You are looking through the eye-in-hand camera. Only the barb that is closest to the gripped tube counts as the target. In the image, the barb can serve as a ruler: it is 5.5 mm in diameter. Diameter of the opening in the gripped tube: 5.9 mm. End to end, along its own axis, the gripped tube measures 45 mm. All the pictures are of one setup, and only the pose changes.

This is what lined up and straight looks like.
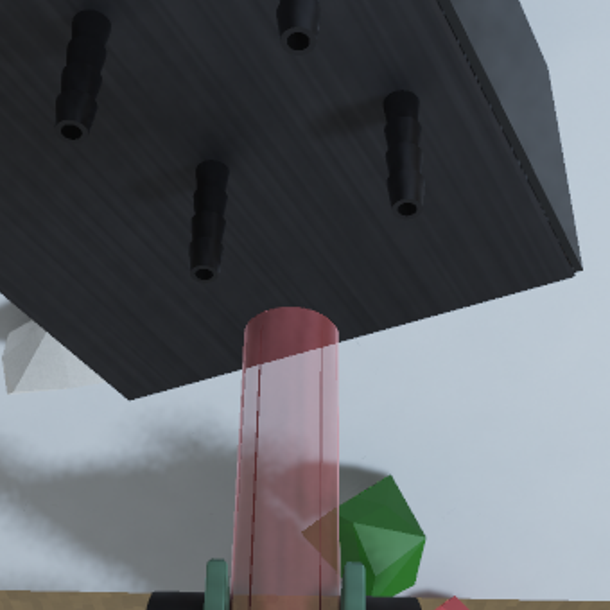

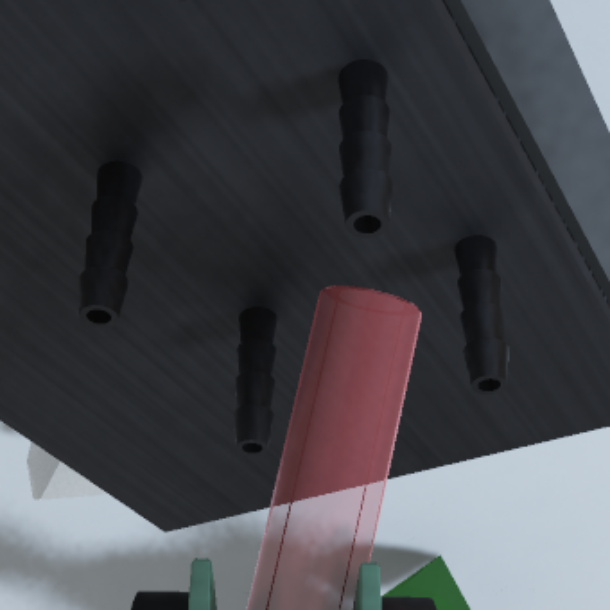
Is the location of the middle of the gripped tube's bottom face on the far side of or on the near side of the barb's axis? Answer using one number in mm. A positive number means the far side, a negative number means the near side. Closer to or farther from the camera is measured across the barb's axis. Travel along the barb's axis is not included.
-7

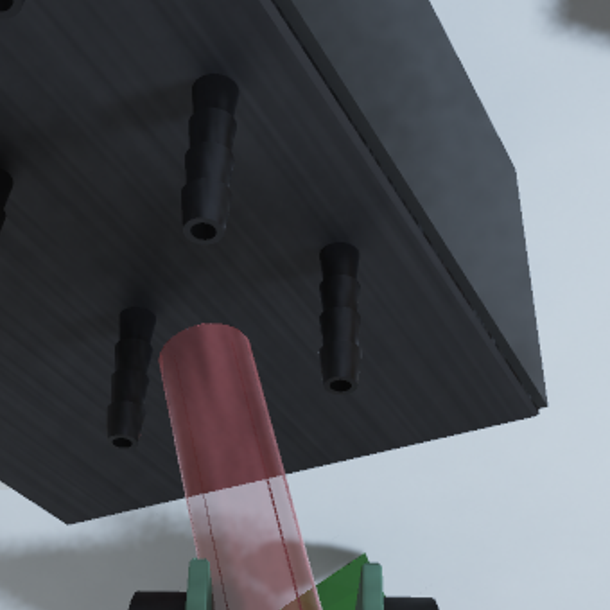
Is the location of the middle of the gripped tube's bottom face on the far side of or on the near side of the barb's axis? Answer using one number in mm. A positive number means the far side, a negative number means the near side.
1

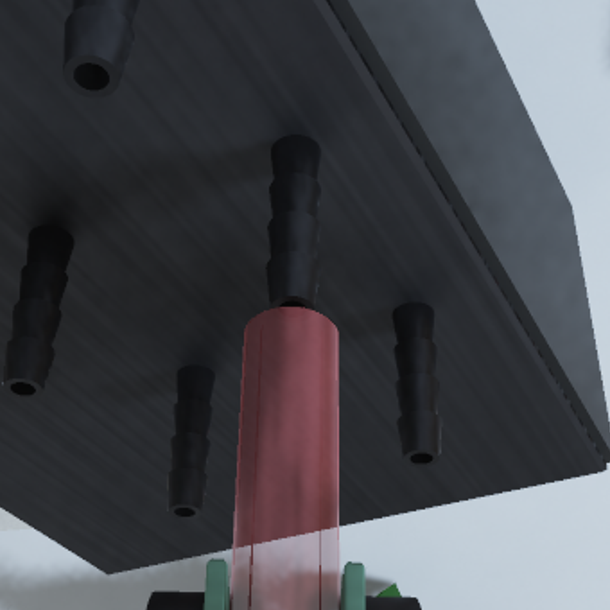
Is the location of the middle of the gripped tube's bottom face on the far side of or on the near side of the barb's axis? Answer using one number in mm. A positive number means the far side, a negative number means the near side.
0
